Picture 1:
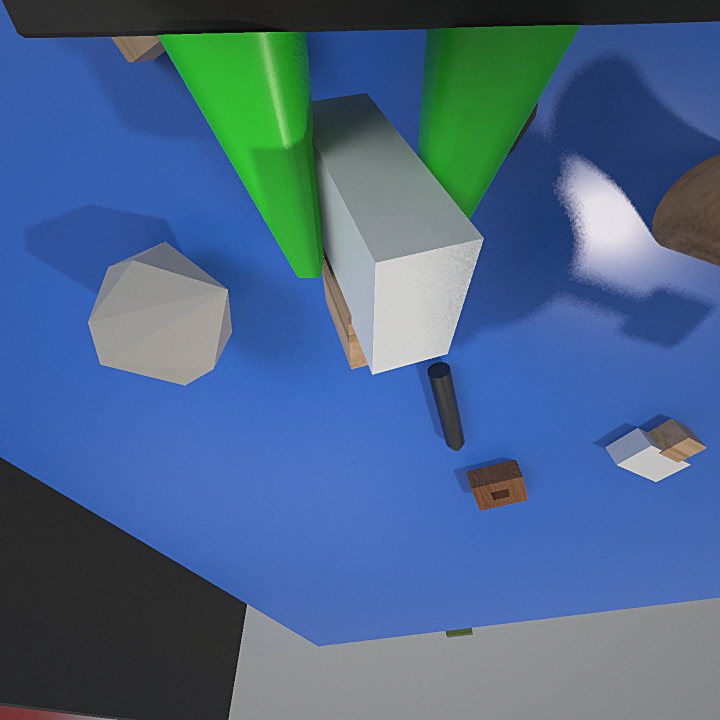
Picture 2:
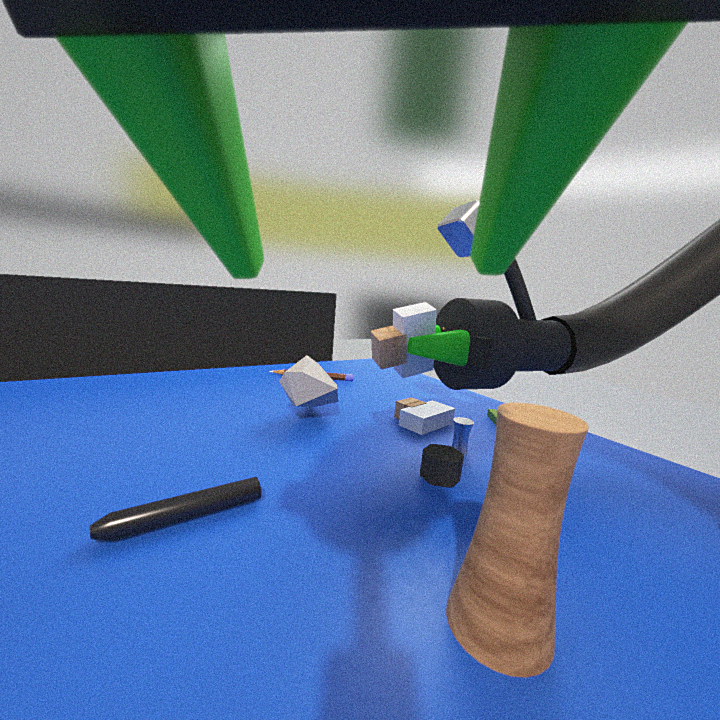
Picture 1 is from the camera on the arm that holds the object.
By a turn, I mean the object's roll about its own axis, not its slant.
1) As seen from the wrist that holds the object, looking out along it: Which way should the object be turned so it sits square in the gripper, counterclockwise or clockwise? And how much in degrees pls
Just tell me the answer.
17° clockwise
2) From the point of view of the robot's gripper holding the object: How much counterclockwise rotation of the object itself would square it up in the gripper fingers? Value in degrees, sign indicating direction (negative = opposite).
-17
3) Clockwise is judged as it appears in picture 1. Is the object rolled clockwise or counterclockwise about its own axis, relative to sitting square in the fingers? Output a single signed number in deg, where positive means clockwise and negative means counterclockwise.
-17
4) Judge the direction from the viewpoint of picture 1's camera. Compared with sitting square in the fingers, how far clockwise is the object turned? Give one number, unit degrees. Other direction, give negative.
-17
